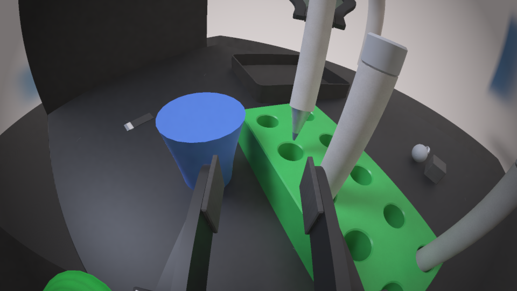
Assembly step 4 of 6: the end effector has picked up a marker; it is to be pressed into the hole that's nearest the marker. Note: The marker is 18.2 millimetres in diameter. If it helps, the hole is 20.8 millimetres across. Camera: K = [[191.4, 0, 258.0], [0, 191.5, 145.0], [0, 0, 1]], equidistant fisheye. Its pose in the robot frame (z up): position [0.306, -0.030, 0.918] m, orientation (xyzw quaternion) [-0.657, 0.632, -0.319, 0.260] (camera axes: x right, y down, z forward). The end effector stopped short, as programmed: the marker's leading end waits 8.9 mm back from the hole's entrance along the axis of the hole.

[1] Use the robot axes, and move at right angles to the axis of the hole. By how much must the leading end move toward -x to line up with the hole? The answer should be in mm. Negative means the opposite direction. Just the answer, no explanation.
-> +2.6

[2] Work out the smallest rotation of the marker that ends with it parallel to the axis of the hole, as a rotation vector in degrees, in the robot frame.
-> [-4, -14, 0]

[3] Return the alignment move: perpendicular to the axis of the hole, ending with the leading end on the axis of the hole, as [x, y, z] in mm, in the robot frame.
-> [-2.6, 0.6, 0.0]

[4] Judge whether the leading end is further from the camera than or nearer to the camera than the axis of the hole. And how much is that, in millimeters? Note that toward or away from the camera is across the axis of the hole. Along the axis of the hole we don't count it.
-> Further, 2.6 mm

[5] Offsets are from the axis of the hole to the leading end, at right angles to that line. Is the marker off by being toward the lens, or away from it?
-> Away from the lens, 2.6 mm.

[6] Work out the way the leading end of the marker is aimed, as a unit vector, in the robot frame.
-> [-0.25, 0.06, -0.97]

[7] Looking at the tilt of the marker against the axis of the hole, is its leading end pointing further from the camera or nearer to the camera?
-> Nearer

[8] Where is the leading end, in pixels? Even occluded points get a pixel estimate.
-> (293, 139)

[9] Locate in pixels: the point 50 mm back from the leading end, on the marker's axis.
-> (308, 75)

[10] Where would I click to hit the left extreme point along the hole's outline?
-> (278, 147)

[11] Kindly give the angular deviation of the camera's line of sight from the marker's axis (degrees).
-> 67.0°

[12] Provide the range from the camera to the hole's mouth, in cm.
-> 15.2 cm

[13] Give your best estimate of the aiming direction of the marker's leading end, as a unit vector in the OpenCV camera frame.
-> [-0.15, 0.88, 0.45]

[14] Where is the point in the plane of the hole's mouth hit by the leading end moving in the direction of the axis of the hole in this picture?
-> (291, 148)
